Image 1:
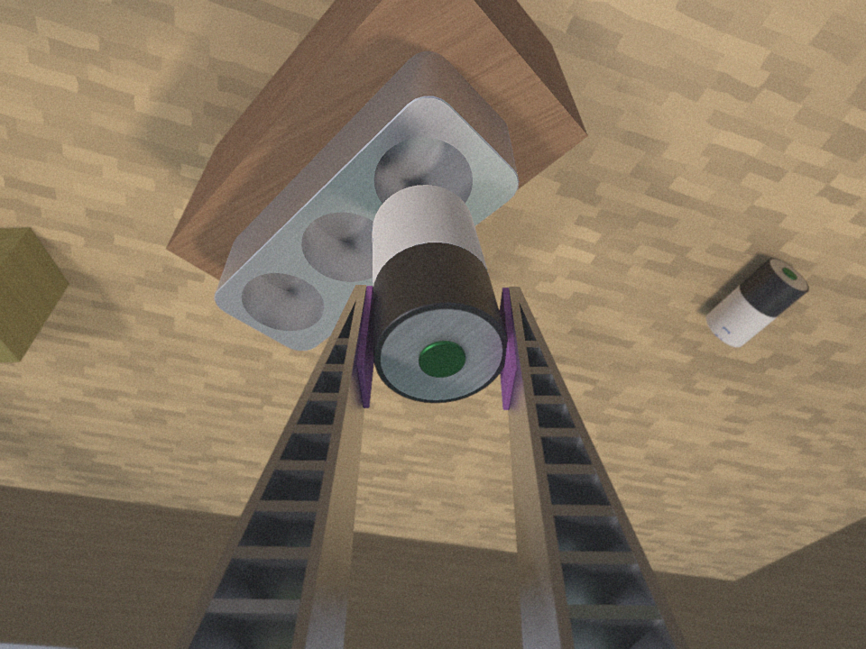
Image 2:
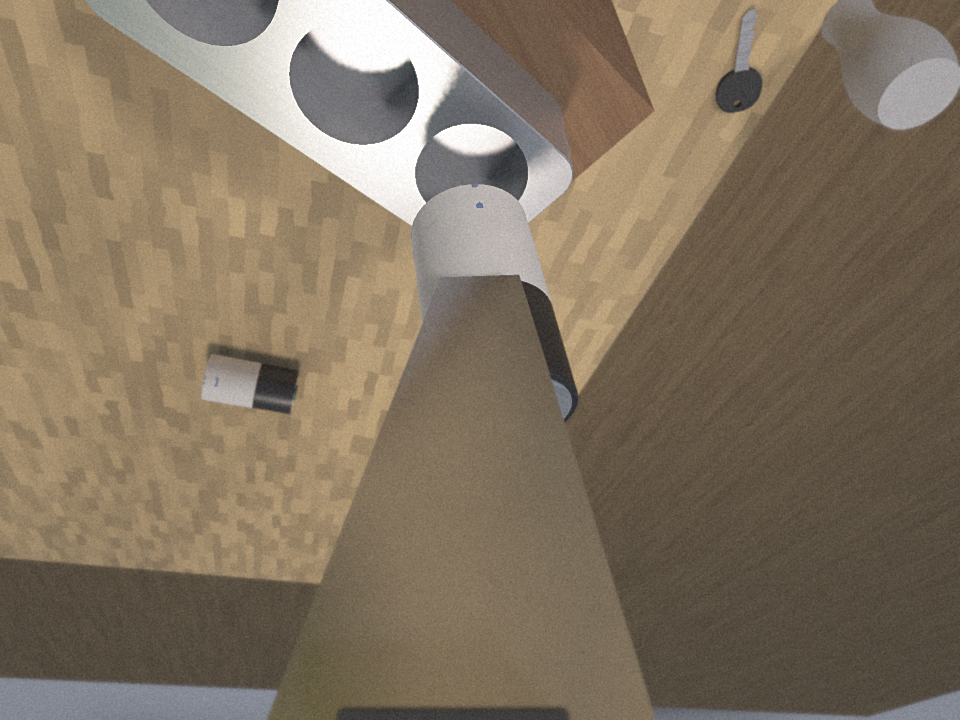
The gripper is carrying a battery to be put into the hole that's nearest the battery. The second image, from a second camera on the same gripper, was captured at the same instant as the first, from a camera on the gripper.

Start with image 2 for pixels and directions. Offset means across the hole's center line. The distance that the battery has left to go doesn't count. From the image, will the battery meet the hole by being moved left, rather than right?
No
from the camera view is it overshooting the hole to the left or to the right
to the left
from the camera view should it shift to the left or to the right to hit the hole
to the right
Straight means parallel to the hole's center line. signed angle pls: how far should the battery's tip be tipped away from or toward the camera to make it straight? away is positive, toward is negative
+4°
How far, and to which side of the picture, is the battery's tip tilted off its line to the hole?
8° to the left
